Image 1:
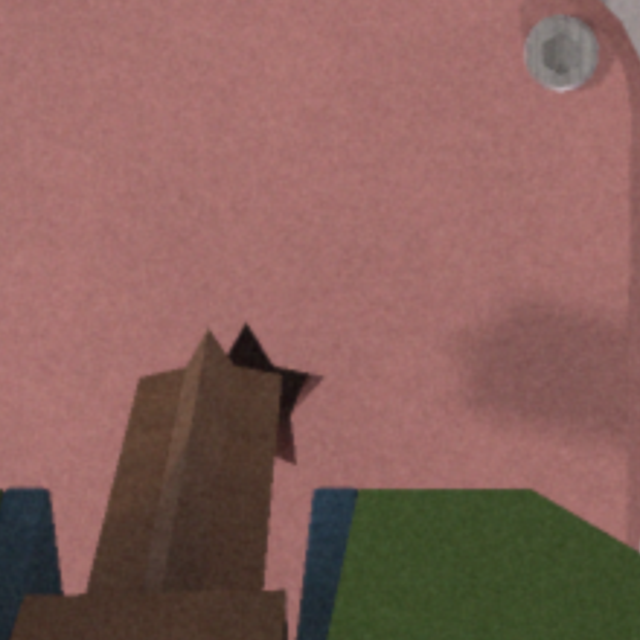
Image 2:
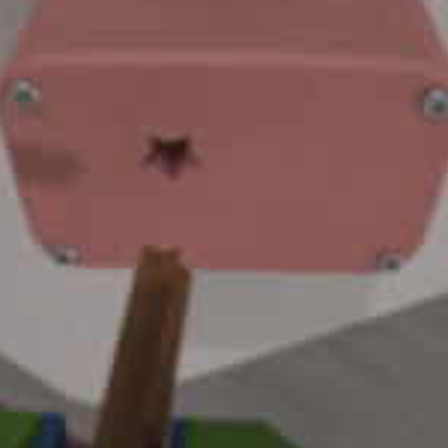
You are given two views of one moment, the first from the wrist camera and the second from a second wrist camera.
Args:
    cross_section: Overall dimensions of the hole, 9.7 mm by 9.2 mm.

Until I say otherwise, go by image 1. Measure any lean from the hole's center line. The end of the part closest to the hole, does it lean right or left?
It leans left.

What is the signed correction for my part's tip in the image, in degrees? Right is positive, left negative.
3°

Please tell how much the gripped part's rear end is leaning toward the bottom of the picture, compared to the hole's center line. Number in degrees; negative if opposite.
9

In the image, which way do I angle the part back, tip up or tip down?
Tip down

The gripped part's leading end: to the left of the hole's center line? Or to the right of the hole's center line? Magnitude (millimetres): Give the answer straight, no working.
left, 0.1 mm

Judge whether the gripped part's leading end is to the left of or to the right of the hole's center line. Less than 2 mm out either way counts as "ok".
ok

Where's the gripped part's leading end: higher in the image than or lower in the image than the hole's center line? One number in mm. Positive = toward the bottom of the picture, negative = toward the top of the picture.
-3.8

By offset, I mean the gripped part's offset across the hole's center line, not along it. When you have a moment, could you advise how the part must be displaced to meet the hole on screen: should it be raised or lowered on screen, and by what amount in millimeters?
Lowered, 3.8 mm

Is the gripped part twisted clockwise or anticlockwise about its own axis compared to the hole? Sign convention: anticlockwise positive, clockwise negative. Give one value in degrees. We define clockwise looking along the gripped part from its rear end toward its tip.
0
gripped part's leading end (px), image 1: [211, 397]
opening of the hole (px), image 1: [247, 401]
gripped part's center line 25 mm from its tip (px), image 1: [178, 599]
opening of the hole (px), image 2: [170, 157]
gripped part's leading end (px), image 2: [163, 264]
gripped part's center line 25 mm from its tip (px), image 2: [131, 420]
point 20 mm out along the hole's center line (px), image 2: [159, 264]
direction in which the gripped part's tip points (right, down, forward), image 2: [0.09, -0.66, 0.74]
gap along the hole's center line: 17.0 mm
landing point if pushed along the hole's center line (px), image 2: [172, 176]
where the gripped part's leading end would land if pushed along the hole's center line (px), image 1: [245, 340]
